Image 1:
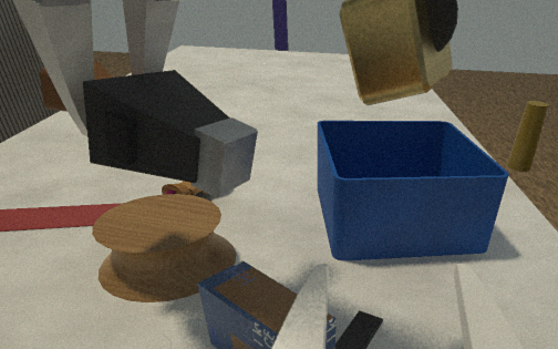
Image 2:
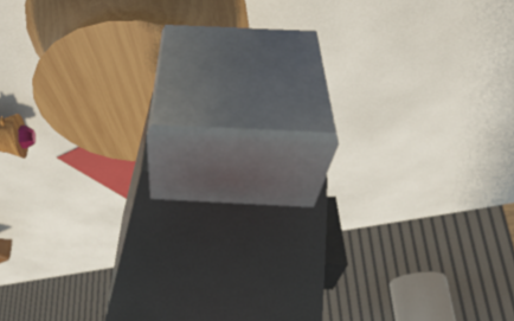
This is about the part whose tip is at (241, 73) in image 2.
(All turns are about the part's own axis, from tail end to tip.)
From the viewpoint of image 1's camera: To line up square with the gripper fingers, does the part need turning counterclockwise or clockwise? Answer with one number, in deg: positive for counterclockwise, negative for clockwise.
4

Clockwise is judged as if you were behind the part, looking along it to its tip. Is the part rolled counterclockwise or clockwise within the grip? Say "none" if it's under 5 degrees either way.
none

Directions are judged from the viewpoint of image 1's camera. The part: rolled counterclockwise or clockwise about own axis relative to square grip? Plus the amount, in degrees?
Clockwise, 4 degrees

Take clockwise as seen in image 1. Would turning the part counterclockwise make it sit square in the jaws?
Yes
